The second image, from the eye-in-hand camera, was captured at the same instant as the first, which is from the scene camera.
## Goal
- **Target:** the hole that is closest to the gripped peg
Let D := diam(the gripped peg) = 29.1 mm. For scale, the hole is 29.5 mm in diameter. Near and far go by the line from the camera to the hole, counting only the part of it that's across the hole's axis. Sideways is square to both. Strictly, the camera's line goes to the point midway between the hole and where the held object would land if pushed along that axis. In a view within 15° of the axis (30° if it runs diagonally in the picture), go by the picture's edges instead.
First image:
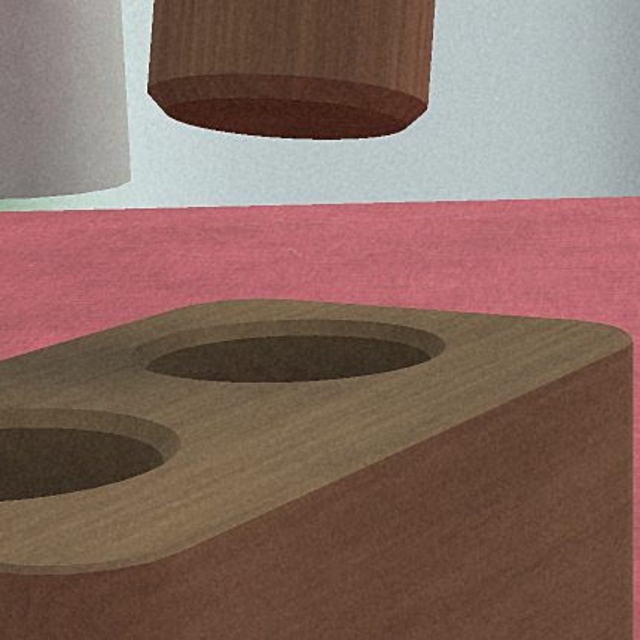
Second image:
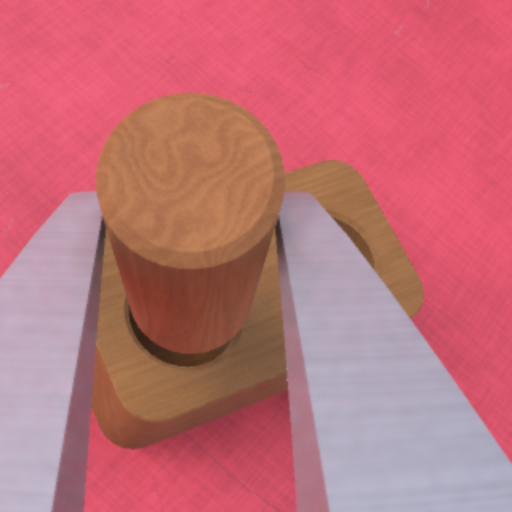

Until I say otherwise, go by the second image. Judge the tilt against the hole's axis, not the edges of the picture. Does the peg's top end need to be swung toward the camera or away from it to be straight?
The top end needs to be swung away from the camera.
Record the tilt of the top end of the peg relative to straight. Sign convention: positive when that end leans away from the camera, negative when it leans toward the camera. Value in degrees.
-14°
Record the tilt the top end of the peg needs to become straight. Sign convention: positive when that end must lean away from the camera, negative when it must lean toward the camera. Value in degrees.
14°
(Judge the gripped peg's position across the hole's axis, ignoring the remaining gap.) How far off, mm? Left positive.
1.0 mm
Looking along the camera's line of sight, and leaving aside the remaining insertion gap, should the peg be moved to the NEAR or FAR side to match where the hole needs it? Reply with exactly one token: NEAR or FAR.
FAR
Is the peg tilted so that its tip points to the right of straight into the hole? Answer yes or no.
yes
